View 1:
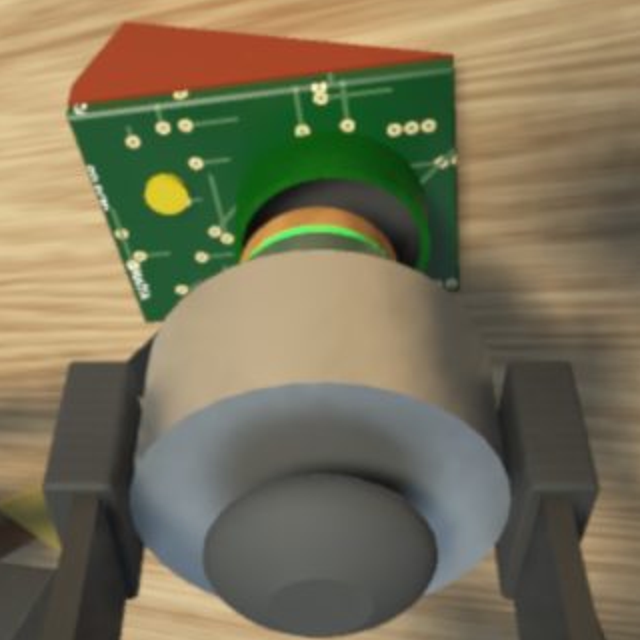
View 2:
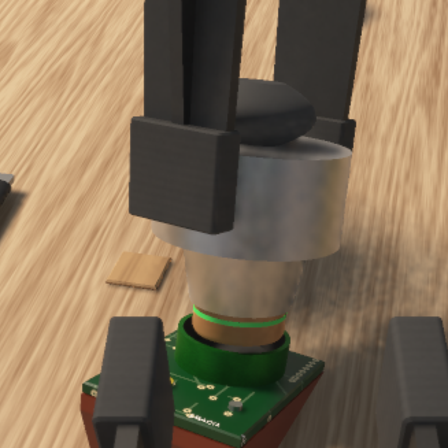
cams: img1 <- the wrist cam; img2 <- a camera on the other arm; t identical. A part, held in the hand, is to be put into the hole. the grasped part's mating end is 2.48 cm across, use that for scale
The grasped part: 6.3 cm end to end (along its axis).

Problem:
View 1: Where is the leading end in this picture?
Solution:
(318,269)

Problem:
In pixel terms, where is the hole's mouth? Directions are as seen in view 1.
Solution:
(331,251)

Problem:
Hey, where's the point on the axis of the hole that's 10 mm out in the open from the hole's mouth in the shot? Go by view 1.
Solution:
(332,296)

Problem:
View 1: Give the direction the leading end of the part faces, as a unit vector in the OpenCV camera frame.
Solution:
[0.00, -0.77, 0.64]

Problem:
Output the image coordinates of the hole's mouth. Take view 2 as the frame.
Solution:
(234,331)

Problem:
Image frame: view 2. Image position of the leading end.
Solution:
(238,330)

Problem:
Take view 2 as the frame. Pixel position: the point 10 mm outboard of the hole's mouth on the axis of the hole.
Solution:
(239,296)

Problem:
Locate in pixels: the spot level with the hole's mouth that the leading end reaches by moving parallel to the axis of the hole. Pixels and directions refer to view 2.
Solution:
(237,335)

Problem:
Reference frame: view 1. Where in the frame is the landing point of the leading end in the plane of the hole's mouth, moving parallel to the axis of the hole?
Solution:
(318,262)

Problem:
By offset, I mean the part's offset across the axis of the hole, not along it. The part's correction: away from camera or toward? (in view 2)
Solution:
Away from the camera.

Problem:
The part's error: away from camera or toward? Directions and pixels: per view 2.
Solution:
Toward the camera.

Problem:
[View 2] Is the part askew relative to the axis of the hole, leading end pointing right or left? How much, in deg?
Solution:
right, 3 deg

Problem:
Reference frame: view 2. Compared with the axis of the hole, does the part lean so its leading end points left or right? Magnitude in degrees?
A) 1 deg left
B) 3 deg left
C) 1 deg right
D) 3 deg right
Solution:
D

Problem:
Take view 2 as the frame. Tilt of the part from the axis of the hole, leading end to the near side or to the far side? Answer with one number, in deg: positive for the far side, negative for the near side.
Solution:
-2

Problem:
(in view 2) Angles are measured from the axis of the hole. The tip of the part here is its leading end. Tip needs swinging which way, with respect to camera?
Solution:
Away from the camera.

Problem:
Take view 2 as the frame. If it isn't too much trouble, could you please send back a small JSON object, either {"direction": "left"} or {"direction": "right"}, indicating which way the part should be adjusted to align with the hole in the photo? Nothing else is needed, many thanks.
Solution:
{"direction": "left"}

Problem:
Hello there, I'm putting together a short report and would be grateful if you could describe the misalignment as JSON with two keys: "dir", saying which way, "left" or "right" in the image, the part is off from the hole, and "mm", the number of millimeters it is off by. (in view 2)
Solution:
{"dir": "right", "mm": 0.9}

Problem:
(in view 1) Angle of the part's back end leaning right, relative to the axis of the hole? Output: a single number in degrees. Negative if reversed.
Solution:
0

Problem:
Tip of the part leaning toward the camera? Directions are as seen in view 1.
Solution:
No
